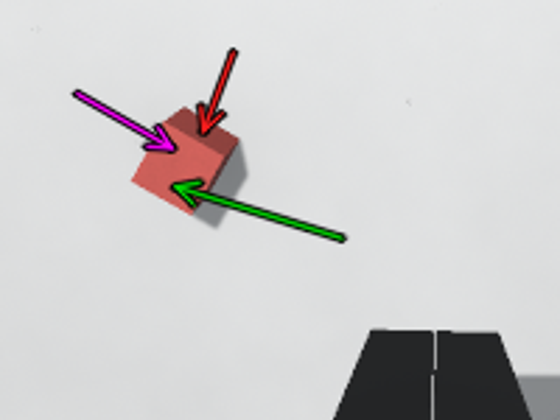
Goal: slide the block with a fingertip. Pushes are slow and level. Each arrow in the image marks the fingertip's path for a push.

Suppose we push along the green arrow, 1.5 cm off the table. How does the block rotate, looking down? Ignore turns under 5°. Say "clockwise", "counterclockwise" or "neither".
clockwise

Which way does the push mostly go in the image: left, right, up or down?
left

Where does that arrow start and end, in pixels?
From (342, 238) to (175, 186)
